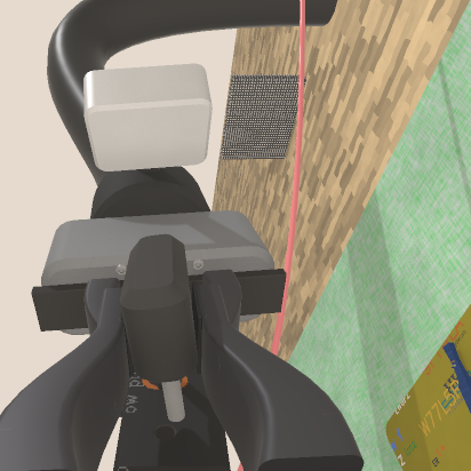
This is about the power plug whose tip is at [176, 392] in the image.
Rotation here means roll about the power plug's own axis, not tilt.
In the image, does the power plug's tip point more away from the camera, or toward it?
away
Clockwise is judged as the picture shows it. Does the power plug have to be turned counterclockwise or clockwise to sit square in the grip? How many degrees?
2° counterclockwise
